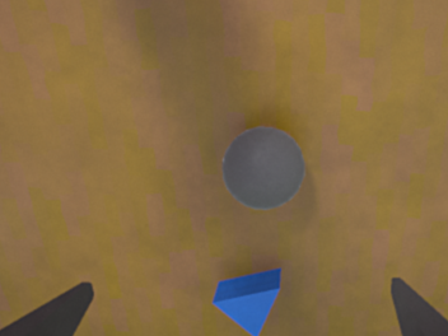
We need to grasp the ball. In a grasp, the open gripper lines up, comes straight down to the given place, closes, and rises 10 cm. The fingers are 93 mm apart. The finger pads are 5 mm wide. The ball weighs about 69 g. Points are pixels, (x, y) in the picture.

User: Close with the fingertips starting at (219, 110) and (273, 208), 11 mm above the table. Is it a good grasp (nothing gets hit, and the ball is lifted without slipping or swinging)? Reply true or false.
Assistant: true
